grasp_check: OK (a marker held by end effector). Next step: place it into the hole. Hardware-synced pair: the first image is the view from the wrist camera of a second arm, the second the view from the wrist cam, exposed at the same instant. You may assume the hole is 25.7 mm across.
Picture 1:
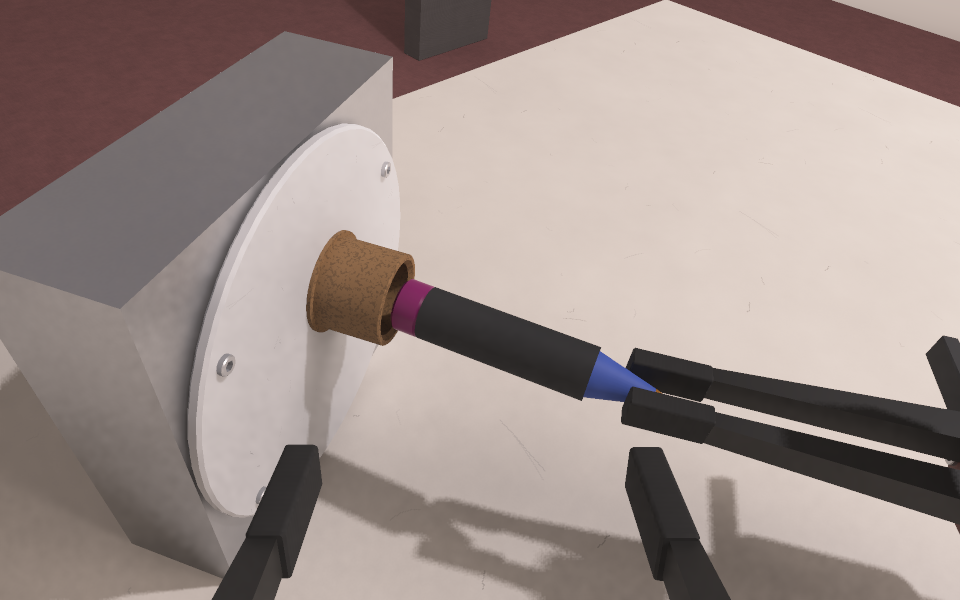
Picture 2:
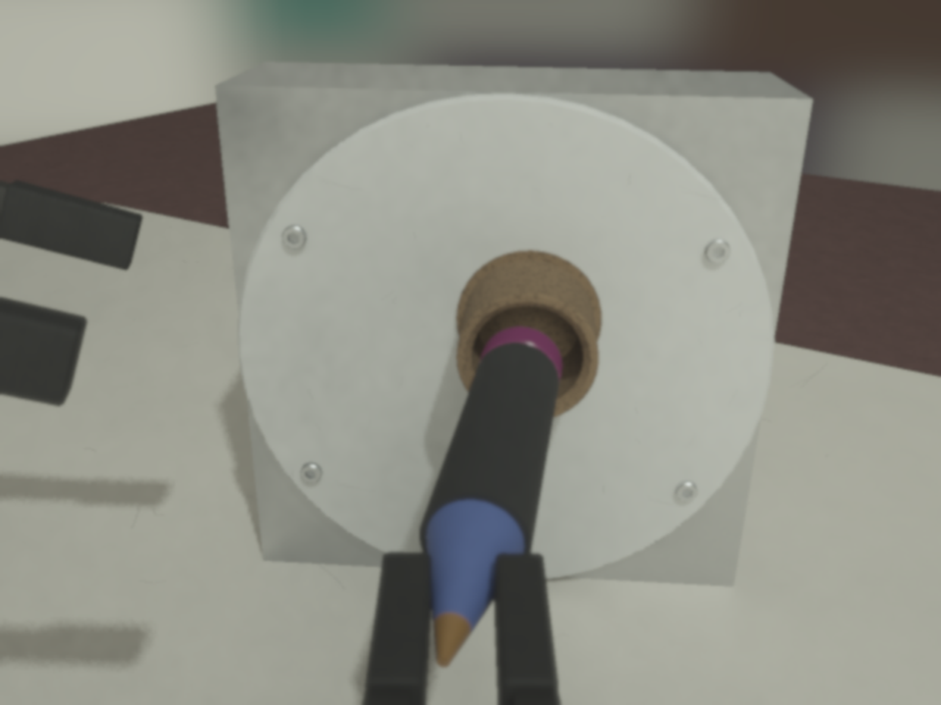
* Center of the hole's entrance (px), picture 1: (397, 300)
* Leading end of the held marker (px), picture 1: (402, 303)
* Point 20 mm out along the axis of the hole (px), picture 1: (452, 316)
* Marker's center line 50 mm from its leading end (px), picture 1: (540, 354)
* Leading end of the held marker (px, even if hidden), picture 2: (522, 362)
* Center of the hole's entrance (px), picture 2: (527, 360)
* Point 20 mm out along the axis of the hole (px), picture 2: (525, 401)
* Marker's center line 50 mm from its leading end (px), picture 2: (490, 482)
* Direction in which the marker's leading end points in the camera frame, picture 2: [0.16, -0.40, 0.90]
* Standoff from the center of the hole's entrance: 2 mm
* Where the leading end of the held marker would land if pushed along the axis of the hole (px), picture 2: (522, 358)
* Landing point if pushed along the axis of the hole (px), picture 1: (396, 301)
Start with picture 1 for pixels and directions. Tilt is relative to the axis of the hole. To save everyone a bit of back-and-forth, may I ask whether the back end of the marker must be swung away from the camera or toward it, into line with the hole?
Away
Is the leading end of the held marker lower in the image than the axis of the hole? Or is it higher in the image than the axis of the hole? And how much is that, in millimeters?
0 mm
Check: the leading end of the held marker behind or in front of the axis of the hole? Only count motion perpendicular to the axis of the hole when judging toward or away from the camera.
In front
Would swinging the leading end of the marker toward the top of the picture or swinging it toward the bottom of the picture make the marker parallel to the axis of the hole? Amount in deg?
Down, 4 deg
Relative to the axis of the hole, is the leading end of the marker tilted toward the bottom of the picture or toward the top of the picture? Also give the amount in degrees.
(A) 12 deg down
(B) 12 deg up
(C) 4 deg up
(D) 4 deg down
C
